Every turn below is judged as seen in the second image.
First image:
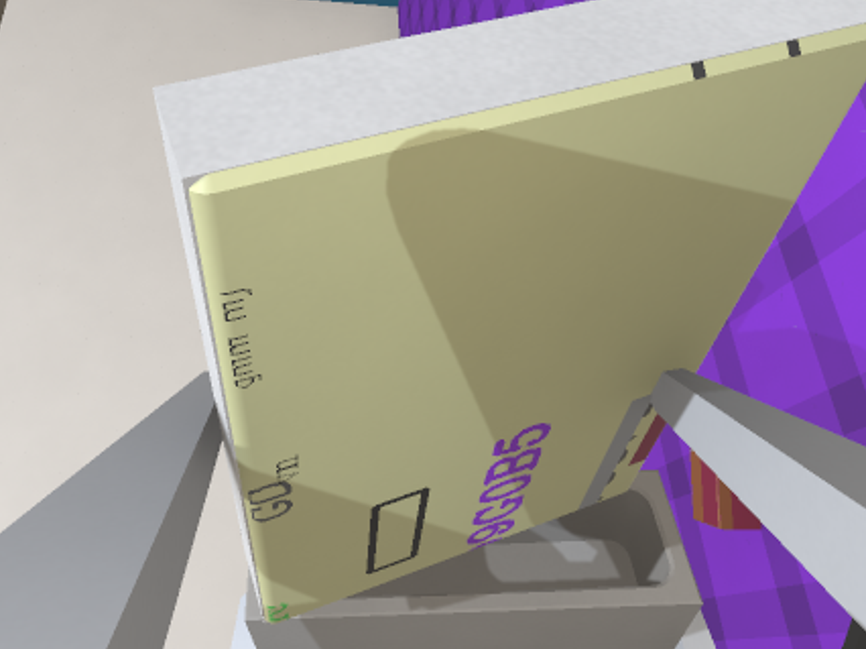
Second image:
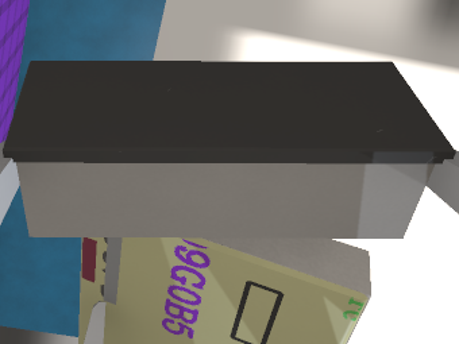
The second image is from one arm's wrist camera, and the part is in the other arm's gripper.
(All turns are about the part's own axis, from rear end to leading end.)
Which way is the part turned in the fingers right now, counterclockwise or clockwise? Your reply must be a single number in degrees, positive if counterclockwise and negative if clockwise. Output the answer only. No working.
-19.0
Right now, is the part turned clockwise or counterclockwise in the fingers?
Clockwise
